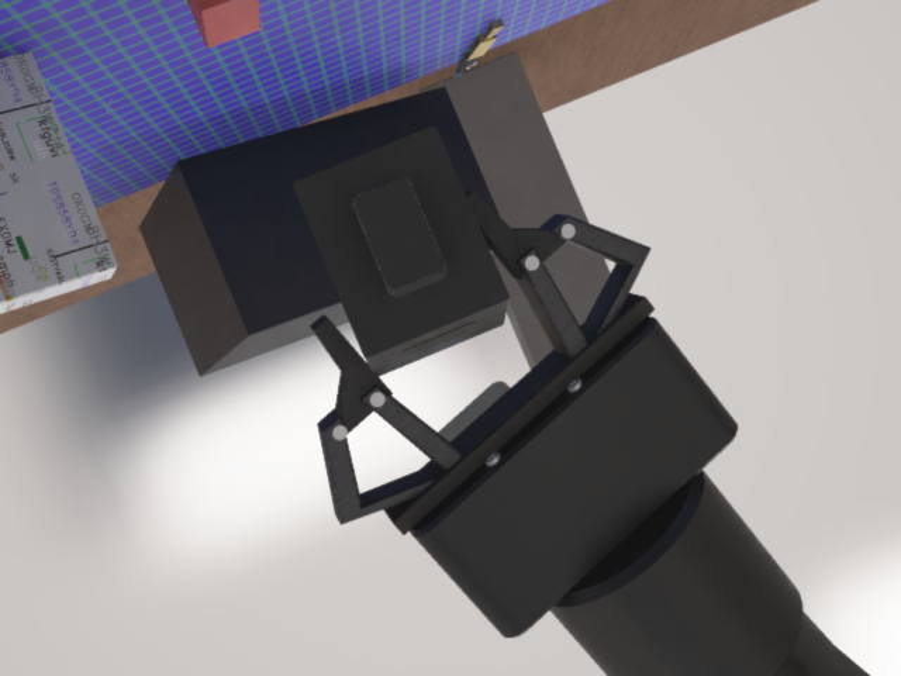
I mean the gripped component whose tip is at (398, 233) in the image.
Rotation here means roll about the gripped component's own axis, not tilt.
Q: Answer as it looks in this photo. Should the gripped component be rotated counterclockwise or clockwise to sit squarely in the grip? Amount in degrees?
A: Counterclockwise, 19 degrees

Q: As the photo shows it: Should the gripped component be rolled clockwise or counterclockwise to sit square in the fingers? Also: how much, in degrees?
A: Counterclockwise, 19 degrees
